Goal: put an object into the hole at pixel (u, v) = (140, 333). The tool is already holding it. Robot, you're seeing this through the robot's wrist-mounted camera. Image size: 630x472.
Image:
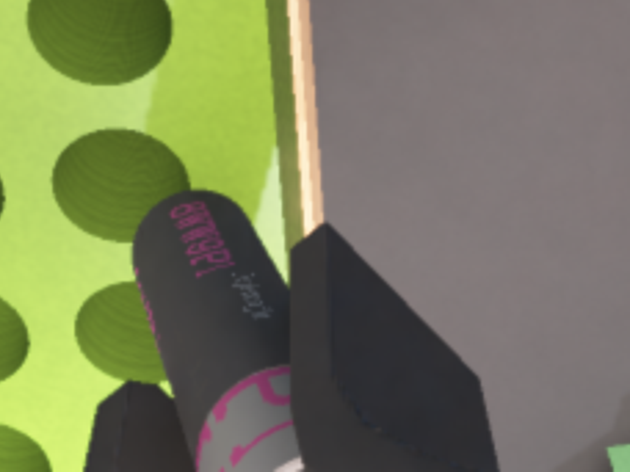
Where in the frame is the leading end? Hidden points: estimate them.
(193, 248)
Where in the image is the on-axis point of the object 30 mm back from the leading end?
(269, 422)
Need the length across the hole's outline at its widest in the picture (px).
133 px
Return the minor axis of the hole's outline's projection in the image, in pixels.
102 px
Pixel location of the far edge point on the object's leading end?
(187, 307)
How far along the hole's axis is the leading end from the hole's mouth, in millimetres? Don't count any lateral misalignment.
3 mm
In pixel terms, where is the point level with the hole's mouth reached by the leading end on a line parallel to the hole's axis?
(196, 226)
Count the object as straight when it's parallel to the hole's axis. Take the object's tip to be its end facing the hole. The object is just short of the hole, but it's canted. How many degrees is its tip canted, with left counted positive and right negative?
+11.9°
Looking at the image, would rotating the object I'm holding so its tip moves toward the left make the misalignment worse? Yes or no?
Yes
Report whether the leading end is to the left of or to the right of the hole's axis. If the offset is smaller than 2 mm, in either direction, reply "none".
Right
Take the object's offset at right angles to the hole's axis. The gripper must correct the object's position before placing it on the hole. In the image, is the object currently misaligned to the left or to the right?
To the right
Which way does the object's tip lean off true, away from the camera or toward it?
Away
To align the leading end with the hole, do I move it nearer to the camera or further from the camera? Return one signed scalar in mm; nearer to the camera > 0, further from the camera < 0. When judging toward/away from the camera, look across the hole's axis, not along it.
-13
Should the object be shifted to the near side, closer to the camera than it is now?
No
